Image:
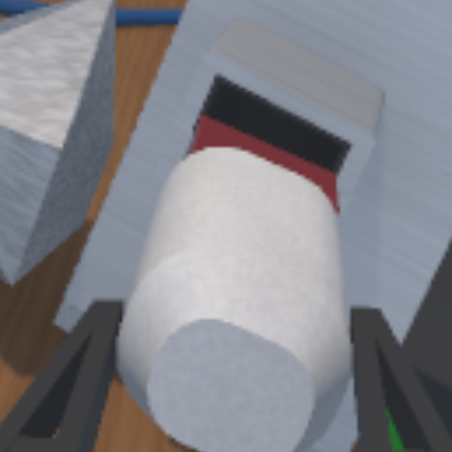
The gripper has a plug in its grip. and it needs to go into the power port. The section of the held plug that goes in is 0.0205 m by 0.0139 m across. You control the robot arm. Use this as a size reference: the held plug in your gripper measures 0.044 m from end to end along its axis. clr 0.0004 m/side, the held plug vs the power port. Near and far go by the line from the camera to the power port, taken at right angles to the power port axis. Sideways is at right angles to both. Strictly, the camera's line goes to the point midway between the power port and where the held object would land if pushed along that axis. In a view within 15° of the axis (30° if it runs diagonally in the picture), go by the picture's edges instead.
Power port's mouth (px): (262, 154)
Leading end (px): (249, 188)
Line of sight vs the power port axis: 28.0°
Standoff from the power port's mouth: 10.4 mm
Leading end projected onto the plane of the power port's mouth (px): (265, 155)

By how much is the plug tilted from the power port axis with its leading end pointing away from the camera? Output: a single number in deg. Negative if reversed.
7.1

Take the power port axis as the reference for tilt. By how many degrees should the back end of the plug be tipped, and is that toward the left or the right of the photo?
9.1°, toward the left.

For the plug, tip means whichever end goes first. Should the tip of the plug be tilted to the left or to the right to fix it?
The tip should be tilted to the right.
